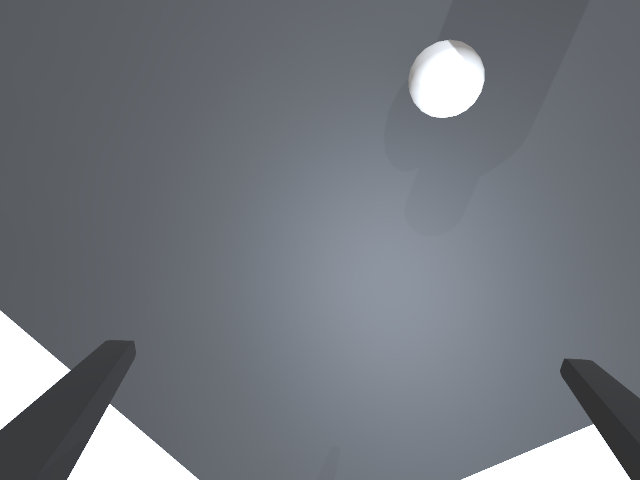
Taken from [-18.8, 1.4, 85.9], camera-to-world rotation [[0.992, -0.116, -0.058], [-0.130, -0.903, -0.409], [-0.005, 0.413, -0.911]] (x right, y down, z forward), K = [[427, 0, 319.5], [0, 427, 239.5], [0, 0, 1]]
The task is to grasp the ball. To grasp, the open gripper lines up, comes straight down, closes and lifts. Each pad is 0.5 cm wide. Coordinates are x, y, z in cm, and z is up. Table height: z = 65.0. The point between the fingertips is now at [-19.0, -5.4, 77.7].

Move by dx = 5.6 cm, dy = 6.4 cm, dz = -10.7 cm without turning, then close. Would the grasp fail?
Yes.
